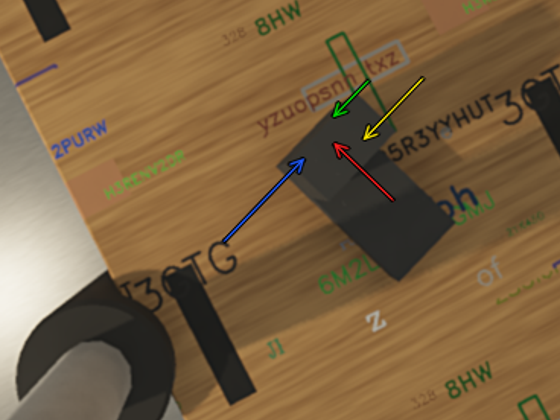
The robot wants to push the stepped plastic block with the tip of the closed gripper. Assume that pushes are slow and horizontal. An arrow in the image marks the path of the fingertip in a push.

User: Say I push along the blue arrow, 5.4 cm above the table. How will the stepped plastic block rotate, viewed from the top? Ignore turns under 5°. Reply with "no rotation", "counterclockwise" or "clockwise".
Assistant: clockwise
